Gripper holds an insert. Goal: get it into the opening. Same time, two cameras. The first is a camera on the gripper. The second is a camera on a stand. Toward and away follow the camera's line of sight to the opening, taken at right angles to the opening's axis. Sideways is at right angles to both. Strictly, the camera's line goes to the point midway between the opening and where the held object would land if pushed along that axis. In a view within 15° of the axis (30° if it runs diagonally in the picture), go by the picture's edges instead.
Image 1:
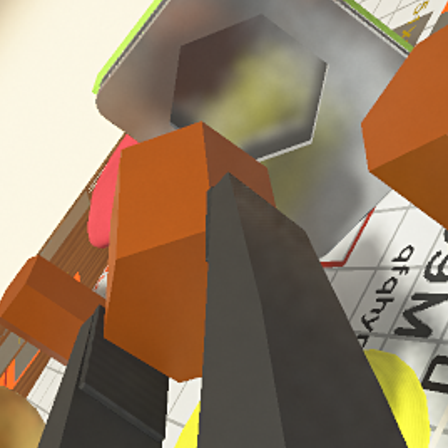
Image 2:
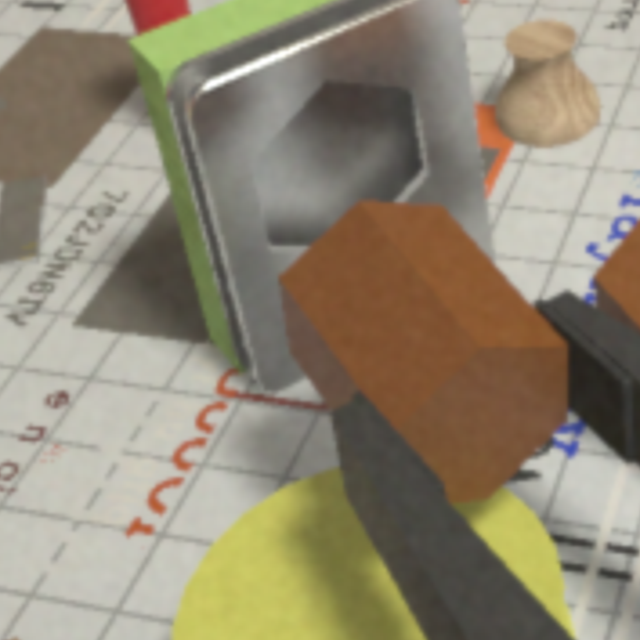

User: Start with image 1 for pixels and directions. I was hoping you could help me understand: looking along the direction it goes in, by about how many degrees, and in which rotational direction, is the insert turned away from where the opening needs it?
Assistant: 2° clockwise

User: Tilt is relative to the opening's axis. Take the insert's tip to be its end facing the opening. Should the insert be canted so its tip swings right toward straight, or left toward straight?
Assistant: Right

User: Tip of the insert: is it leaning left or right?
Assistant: Left.

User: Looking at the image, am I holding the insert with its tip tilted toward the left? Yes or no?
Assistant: Yes

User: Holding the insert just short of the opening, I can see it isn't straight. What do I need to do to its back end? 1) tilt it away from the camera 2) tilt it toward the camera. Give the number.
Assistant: 2

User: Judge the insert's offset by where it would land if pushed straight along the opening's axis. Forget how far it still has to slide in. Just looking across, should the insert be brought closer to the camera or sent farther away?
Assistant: closer

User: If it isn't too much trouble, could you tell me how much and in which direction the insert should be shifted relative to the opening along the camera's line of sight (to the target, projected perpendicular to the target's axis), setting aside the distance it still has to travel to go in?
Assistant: 8.1 mm toward the camera

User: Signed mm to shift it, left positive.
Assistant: -14.2 mm

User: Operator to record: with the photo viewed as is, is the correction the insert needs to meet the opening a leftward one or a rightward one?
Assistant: Rightward

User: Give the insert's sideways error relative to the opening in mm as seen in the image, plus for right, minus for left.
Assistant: -14.2 mm
